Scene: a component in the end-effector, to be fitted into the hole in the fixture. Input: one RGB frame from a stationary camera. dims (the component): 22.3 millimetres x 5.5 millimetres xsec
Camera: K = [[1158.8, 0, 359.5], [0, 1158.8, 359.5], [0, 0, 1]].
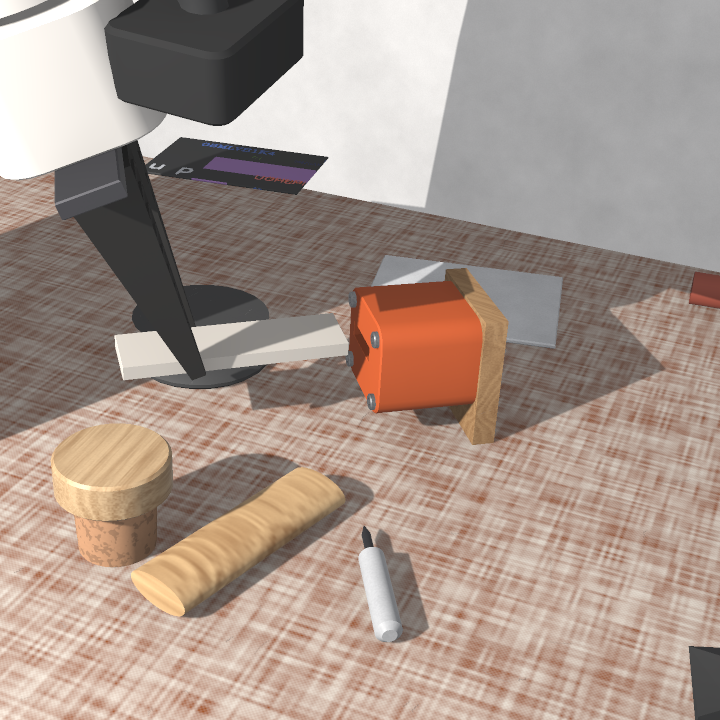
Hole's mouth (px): (361, 341)
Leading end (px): (340, 333)
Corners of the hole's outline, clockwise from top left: (354, 320), (369, 348), (368, 362), (353, 334)
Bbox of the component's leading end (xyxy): [332, 312, 349, 355]
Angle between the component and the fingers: 70 degrees
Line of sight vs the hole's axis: 76 degrees
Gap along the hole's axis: 9 mm
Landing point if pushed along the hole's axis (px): (361, 331)
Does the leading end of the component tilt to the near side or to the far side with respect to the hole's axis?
Far side
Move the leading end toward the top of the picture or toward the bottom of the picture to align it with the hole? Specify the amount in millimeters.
Down, 4 mm
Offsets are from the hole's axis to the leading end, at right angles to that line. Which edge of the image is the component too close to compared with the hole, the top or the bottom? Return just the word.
top
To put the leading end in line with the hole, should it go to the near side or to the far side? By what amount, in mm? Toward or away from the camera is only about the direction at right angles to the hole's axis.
Far side, 2 mm
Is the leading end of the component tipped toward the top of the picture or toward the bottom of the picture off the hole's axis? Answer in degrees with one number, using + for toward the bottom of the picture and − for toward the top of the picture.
-1
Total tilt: 3 degrees
